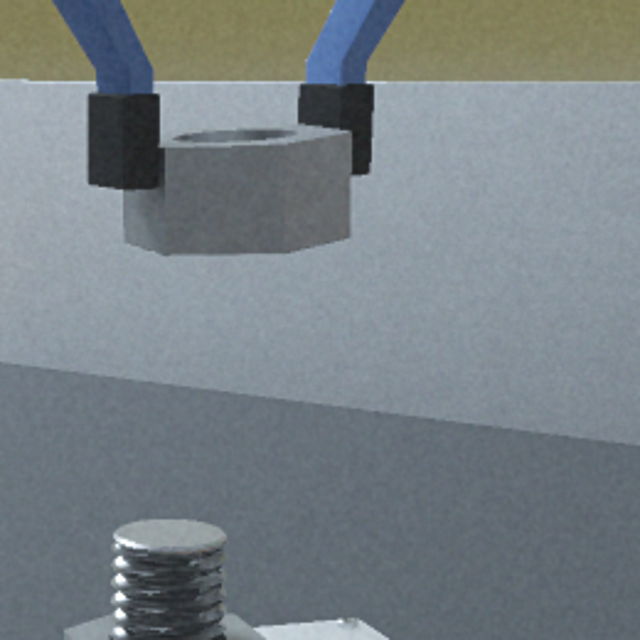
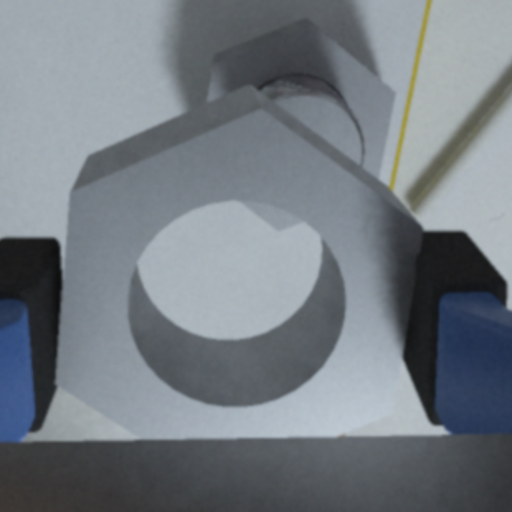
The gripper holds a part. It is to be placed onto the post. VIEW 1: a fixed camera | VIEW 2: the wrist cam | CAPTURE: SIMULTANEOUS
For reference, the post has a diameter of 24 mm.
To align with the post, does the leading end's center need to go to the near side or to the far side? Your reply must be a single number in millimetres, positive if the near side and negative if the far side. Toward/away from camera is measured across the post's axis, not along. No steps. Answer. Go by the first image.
8
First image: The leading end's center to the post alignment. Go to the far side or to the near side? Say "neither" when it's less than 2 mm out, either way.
near side
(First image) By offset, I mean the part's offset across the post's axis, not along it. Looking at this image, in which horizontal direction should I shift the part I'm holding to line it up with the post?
To the left.
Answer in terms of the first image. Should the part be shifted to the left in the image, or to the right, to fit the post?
It should be shifted to the left.
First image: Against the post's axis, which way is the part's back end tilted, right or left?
left
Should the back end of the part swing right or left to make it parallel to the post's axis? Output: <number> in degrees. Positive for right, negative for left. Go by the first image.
2
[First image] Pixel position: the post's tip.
(169, 532)
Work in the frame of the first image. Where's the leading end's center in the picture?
(235, 240)
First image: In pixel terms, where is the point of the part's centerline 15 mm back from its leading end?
(235, 163)
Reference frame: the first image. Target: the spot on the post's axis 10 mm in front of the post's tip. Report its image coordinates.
(170, 485)
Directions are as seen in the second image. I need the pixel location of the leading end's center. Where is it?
(229, 253)
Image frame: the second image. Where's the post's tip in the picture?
(303, 153)
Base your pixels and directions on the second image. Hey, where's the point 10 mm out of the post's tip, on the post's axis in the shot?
(308, 165)
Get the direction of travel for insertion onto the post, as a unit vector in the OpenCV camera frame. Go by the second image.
[-0.01, -0.27, 0.96]
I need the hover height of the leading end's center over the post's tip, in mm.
58
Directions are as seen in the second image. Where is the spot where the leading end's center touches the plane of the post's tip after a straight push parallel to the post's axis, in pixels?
(229, 158)
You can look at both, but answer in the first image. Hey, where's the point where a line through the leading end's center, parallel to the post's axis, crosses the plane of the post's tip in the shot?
(227, 523)
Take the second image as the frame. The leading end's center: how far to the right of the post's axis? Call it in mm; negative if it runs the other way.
-14
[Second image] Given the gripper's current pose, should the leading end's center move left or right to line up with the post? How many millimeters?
14 mm right
